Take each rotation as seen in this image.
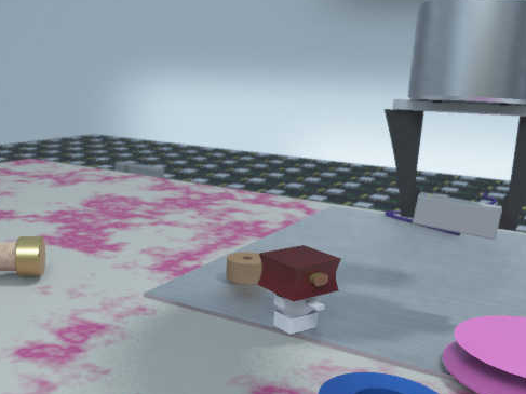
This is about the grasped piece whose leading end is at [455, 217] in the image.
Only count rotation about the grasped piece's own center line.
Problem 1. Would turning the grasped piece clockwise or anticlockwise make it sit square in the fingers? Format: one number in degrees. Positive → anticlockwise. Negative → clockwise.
+5
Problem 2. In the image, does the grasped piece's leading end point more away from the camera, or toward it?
toward
